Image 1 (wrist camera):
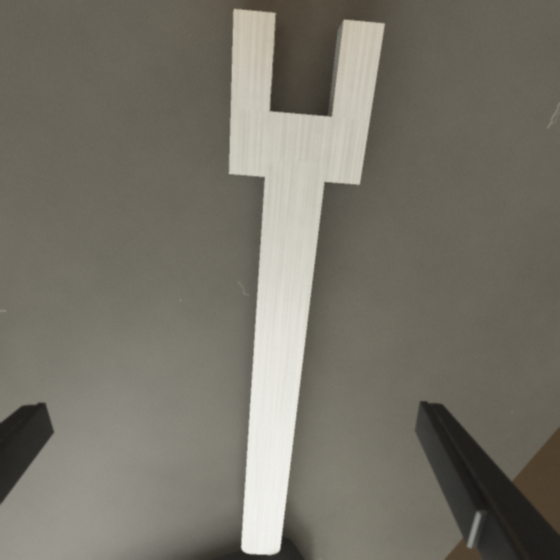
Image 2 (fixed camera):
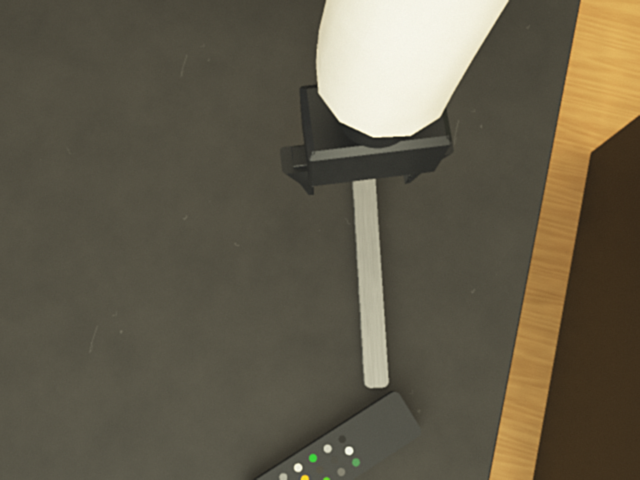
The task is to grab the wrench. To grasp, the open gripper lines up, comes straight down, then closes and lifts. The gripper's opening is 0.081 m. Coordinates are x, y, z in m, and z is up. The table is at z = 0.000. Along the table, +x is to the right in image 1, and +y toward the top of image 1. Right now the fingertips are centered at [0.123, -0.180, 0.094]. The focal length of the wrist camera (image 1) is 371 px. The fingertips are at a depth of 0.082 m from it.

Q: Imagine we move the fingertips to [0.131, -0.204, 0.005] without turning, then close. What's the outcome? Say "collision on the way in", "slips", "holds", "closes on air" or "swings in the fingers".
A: holds

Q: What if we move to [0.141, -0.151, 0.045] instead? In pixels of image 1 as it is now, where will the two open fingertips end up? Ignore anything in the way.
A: [176, 231] and [433, 231]

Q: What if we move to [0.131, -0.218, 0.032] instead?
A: [176, 381] and [370, 380]

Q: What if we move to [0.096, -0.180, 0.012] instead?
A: [96, 278] and [286, 278]

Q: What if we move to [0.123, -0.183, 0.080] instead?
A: [84, 388] and [396, 387]

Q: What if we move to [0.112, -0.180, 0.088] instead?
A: [19, 397] and [360, 396]

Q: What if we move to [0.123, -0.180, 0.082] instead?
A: [76, 382] and [397, 381]
